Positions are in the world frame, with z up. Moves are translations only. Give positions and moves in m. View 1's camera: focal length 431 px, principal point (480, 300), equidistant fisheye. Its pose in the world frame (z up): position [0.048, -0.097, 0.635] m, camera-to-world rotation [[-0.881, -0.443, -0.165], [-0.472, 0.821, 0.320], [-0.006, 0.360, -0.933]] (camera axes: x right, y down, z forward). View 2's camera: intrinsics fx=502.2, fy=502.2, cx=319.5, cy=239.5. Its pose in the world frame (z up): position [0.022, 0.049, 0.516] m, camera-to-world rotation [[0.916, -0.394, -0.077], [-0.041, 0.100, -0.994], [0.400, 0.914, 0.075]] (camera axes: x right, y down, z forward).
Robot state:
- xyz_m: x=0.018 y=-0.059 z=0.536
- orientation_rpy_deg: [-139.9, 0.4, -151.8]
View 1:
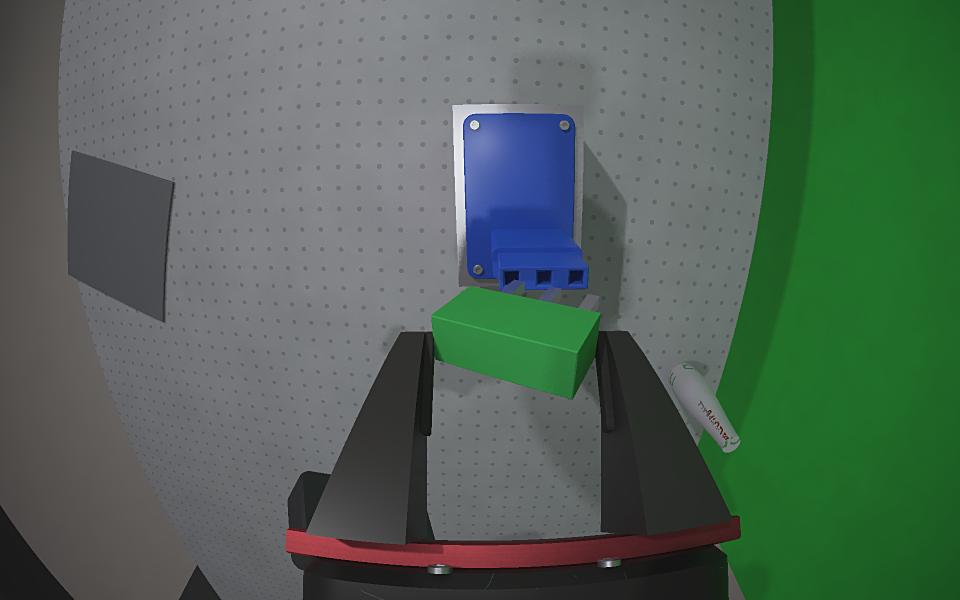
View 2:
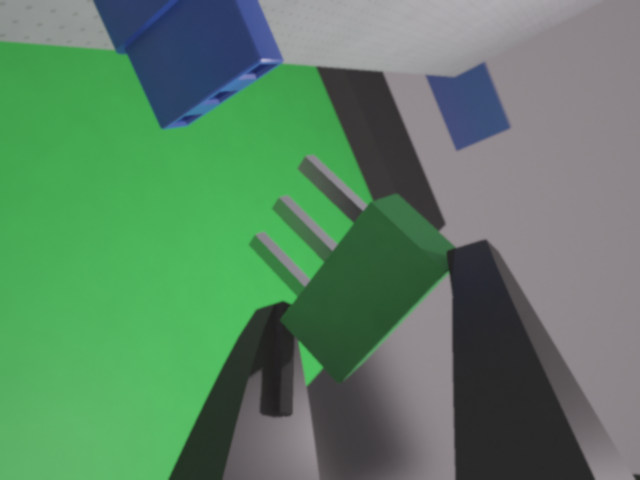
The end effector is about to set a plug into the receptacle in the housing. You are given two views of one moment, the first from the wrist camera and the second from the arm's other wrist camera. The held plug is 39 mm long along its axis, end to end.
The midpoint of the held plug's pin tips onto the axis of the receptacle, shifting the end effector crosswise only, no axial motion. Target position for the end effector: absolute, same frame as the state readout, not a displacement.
x=0.016 y=-0.056 z=0.536
